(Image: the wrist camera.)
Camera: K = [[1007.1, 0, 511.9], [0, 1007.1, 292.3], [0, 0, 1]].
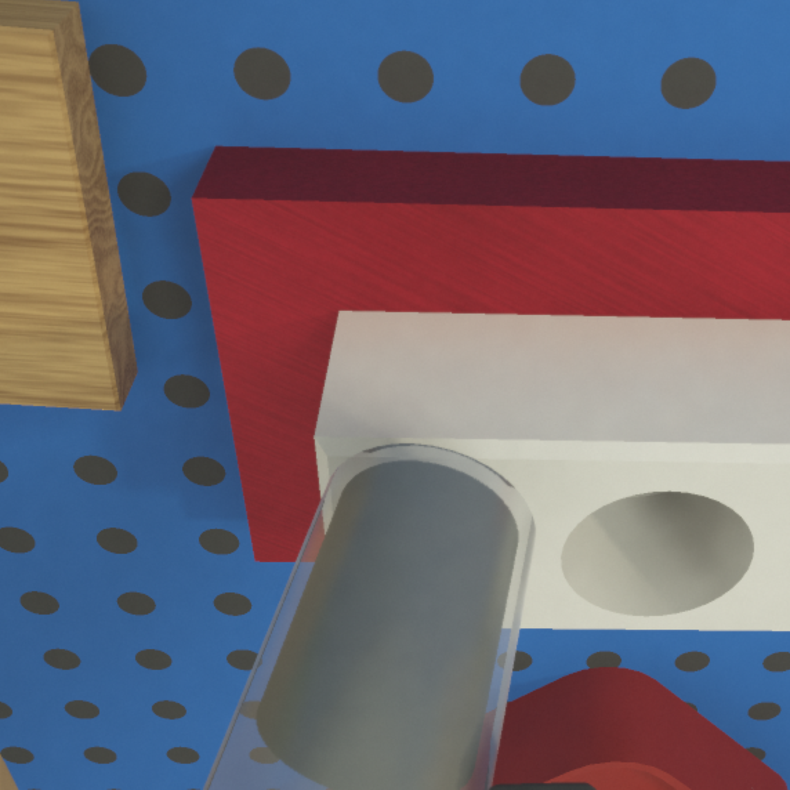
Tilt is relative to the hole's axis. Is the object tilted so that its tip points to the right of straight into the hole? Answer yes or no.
yes
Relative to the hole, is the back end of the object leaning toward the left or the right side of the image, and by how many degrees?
Toward the left side, 10.0 degrees
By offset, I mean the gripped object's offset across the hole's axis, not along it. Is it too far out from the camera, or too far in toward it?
Too far in toward the camera, 23.4 mm.
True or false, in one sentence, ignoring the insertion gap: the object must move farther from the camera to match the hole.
True, it must move farther from the camera.
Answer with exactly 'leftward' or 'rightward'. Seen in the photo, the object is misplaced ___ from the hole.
leftward
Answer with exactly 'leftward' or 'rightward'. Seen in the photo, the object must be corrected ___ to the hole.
rightward
